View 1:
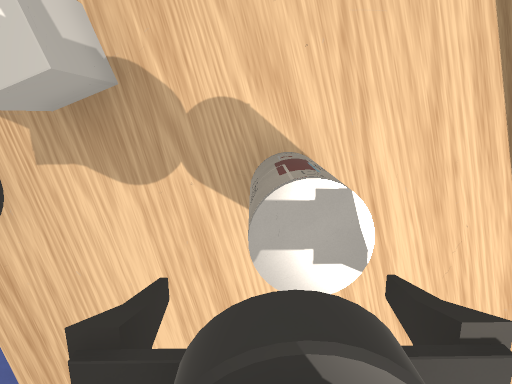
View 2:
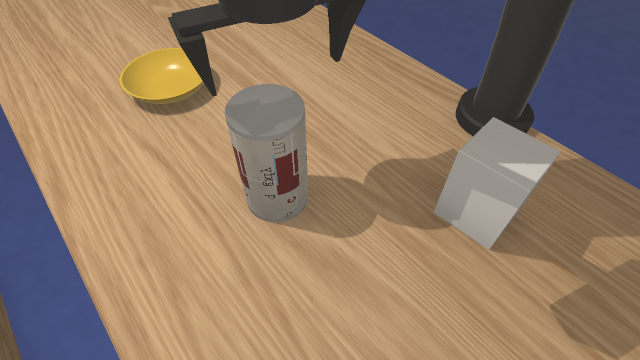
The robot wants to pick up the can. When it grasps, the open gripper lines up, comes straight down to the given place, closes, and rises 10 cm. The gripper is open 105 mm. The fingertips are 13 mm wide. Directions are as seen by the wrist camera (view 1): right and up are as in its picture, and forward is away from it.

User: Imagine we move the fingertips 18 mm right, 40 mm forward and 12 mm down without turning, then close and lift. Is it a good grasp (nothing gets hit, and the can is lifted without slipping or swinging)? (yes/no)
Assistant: no

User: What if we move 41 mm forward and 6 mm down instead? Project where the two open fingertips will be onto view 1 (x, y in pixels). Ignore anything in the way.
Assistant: [186, 279] and [359, 277]

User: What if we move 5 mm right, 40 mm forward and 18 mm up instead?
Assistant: [195, 239] and [369, 237]

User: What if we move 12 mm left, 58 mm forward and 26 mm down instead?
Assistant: [173, 301] and [333, 299]

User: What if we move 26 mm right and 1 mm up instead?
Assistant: [221, 286] and [438, 283]
